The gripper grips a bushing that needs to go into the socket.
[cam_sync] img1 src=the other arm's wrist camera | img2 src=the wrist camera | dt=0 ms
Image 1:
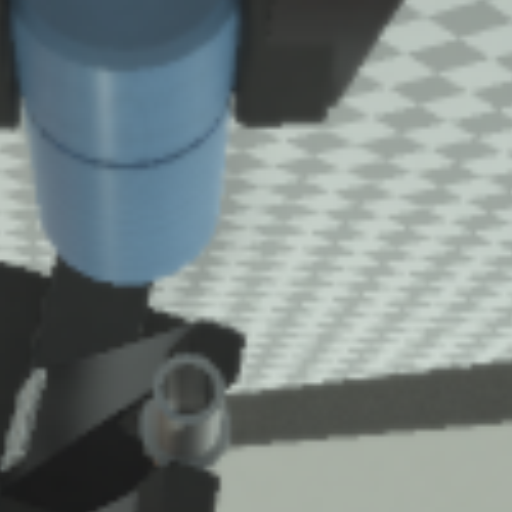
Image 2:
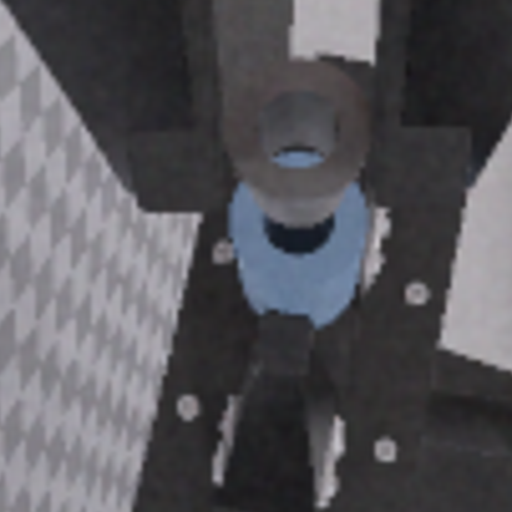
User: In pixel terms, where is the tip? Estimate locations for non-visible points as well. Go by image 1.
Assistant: [188, 389]
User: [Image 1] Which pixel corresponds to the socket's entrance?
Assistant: [128, 199]
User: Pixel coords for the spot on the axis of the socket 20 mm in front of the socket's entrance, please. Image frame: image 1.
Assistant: [130, 282]
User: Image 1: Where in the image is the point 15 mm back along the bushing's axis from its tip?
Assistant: [185, 426]
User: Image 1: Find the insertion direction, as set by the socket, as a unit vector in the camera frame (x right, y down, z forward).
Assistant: [-0.05, -0.52, -0.85]
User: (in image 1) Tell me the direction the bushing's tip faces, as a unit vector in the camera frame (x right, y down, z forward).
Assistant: [-0.05, -0.52, -0.85]
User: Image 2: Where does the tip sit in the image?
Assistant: [298, 179]
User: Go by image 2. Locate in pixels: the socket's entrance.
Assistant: [298, 219]
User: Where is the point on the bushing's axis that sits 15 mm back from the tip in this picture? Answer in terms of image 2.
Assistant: [298, 134]
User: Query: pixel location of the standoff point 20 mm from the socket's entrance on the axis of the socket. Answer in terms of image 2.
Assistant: [297, 180]
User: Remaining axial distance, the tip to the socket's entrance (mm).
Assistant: 49.4 mm
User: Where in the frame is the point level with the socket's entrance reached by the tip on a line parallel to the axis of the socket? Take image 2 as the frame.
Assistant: [300, 275]
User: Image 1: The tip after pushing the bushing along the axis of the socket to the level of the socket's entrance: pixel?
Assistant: [202, 214]
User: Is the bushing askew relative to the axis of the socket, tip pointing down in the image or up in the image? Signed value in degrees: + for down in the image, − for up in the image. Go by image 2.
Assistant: 0
